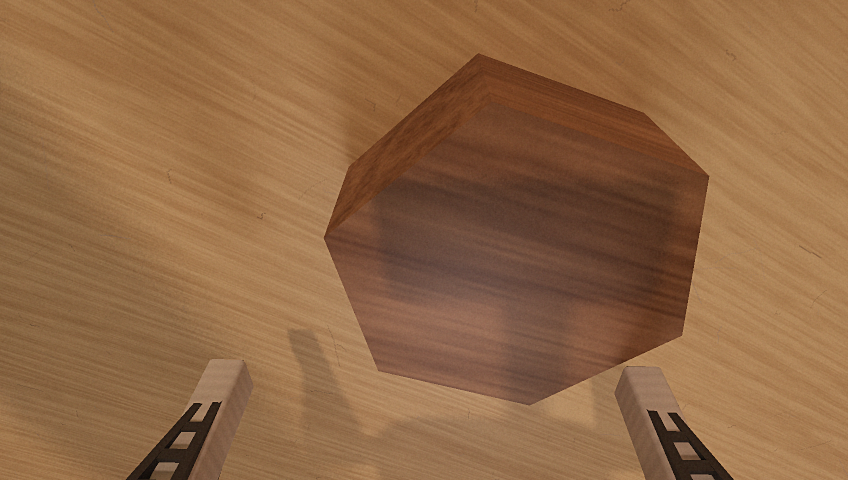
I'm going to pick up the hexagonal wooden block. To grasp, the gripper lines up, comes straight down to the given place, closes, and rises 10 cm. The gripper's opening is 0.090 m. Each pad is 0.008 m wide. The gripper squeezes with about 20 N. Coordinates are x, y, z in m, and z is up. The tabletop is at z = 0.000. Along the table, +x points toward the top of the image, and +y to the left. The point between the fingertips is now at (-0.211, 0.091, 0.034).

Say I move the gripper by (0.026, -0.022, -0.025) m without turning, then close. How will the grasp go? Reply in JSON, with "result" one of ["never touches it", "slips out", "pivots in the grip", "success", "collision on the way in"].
{"result": "success"}

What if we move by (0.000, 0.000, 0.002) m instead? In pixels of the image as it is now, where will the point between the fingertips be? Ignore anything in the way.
(432, 383)
